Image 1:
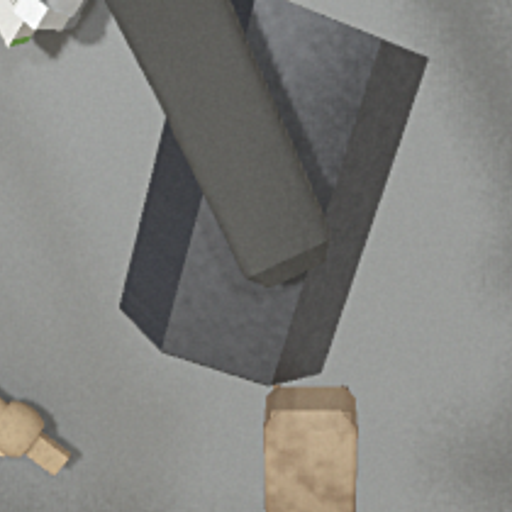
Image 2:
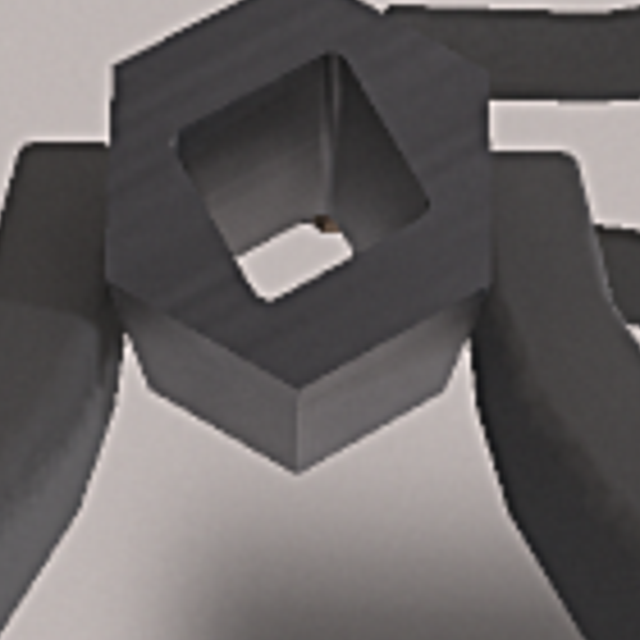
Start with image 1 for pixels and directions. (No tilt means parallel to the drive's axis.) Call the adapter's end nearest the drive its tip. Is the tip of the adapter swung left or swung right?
It's swung left.

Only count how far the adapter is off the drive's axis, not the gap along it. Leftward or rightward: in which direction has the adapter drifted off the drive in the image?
Leftward

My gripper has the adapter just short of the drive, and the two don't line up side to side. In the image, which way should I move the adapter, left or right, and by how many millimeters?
Right, 9.2 mm

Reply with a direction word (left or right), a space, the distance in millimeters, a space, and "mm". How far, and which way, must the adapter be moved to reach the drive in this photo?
right 9.2 mm

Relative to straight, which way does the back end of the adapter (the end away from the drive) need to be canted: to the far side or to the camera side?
Camera side

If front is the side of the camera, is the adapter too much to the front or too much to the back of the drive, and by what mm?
Too much to the back, 6.5 mm.

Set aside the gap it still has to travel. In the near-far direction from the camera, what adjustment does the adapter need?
Move it nearer the camera.
